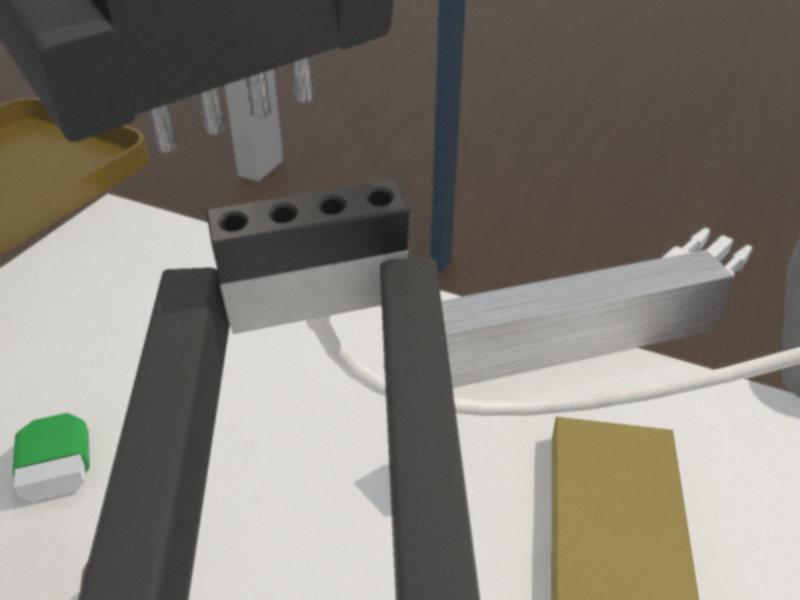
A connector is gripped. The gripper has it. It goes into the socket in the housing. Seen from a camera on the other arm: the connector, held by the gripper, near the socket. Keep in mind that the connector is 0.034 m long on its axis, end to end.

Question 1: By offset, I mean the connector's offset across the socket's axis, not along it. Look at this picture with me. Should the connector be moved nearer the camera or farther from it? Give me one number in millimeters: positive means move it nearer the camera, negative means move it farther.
+10 mm
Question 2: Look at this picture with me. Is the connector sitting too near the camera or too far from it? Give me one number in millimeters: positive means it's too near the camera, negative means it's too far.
-10 mm
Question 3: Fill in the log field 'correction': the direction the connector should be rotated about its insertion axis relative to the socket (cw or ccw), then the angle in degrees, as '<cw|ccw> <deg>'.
cw 21
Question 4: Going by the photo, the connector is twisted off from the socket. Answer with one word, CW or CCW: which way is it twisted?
CCW
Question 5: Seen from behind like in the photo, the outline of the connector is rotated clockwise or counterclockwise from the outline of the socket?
counterclockwise
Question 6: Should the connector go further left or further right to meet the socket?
right
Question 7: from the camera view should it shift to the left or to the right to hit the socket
to the right
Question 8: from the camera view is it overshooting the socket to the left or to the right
to the left
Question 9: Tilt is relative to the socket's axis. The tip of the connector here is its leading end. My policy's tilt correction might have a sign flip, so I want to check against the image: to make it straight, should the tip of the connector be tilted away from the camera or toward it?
The tip should be tilted away from the camera.
